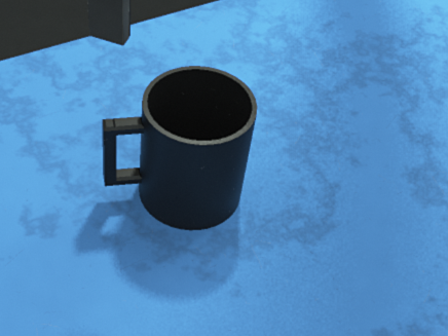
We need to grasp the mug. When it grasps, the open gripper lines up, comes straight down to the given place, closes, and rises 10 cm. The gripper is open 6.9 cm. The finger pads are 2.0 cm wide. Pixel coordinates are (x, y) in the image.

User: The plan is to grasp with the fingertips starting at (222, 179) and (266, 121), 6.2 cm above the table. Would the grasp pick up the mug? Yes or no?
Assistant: No
